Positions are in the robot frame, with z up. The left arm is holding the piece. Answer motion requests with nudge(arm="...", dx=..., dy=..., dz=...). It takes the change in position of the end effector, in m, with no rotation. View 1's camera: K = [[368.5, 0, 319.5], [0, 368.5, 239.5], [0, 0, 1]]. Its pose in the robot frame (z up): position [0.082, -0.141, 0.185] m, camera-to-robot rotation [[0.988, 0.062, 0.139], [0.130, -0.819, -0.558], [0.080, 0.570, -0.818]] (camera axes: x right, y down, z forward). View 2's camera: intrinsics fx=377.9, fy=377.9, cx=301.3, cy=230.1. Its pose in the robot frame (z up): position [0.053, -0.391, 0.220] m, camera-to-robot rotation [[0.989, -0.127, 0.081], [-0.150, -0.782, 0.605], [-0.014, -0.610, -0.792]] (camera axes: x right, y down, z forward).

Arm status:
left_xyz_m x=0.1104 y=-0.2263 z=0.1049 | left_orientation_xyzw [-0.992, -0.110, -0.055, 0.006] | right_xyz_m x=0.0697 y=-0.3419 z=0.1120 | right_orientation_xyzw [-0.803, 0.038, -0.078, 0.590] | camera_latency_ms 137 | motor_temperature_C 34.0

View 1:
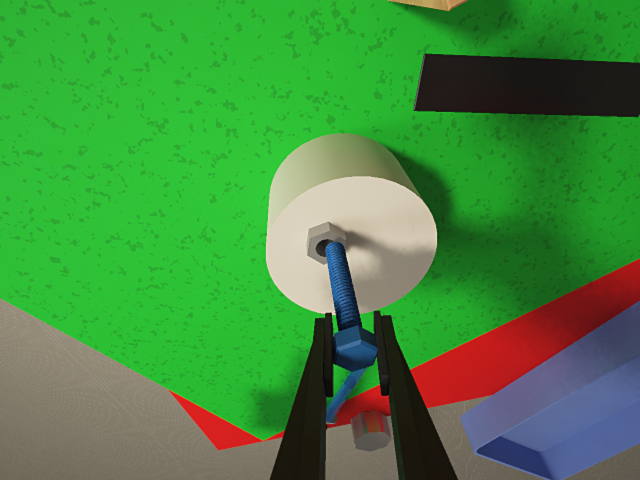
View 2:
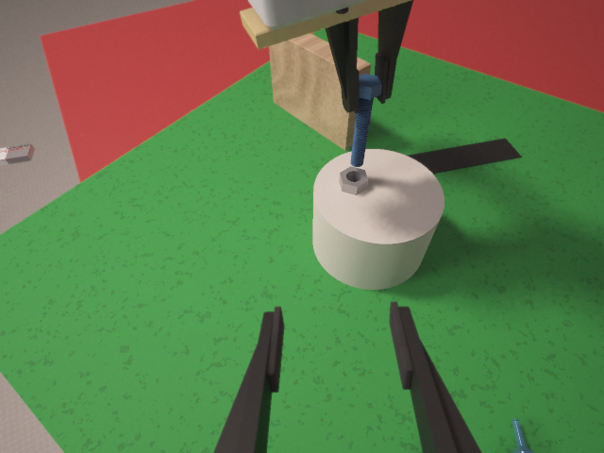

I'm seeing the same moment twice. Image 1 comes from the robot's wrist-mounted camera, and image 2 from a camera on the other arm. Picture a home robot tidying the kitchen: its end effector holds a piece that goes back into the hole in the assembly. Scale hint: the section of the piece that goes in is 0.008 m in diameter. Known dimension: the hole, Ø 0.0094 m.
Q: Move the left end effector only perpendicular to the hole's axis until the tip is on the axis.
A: nudge(arm="left", dx=-0.0022, dy=-0.0044, dz=0.0000)
